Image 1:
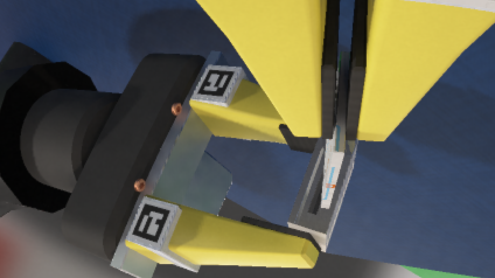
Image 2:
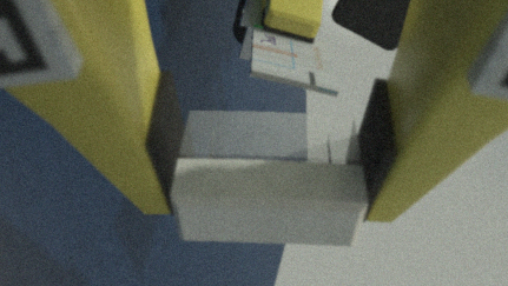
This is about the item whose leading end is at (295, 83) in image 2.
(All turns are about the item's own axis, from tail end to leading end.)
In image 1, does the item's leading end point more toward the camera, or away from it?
Away
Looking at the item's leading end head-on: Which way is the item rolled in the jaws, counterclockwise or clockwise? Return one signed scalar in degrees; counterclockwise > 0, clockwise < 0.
1
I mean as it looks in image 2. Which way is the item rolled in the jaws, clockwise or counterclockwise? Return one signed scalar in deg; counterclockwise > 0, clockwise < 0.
1
